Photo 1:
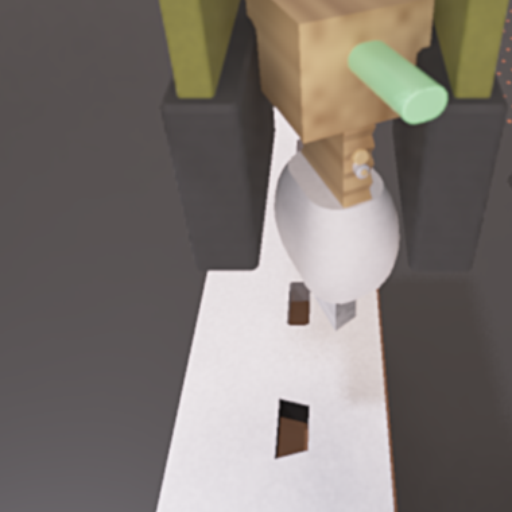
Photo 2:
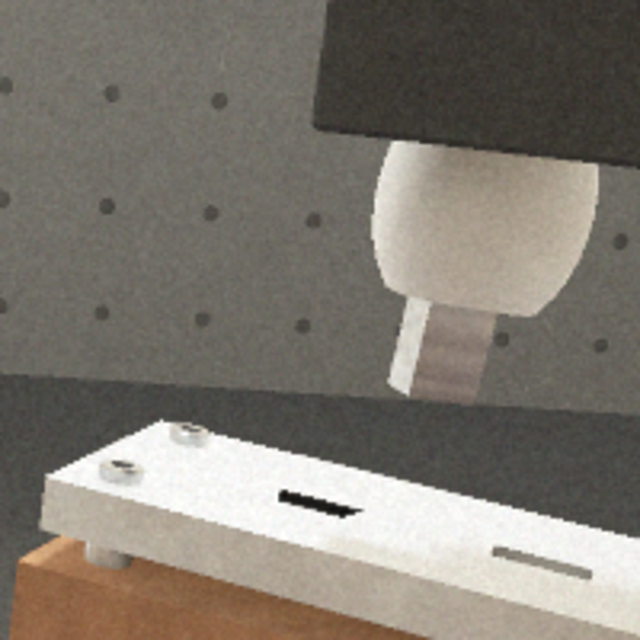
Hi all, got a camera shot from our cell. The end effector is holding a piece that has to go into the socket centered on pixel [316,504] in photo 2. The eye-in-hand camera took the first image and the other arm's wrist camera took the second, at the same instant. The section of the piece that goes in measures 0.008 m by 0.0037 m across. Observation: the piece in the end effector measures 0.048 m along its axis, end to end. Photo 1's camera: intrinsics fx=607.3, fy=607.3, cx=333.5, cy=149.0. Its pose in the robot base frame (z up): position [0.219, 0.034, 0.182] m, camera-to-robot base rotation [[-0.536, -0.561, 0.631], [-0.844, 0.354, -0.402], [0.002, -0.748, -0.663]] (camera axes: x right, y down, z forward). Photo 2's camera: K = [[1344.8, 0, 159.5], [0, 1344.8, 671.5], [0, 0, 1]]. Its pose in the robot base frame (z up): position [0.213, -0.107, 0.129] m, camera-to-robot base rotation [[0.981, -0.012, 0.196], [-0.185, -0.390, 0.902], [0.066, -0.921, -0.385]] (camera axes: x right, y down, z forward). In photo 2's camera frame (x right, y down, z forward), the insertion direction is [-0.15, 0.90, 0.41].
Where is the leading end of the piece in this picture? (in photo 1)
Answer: (334, 307)
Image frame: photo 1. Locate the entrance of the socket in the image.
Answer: (292, 427)
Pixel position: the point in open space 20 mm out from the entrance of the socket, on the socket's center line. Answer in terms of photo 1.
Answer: (286, 341)
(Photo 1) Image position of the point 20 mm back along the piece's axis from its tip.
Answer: (334, 200)
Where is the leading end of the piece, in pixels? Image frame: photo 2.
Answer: (435, 396)
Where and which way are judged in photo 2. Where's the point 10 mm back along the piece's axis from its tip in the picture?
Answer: (463, 282)
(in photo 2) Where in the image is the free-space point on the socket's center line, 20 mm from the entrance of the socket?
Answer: (358, 302)
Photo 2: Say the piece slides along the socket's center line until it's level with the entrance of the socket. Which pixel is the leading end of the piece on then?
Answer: (399, 545)
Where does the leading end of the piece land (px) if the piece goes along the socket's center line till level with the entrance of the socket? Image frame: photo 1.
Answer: (334, 366)
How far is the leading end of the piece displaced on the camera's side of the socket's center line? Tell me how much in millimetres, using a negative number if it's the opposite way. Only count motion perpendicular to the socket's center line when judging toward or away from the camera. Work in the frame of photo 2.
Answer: 8
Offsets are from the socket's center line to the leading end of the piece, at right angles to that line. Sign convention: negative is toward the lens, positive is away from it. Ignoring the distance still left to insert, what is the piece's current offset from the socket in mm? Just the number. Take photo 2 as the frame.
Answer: -8
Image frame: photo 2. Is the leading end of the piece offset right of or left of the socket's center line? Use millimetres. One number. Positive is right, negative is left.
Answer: 9
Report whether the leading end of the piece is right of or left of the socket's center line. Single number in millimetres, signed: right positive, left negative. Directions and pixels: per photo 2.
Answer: 9
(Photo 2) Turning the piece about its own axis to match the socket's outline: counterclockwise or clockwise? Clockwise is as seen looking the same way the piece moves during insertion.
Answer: clockwise
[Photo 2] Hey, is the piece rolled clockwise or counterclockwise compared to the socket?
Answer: counterclockwise
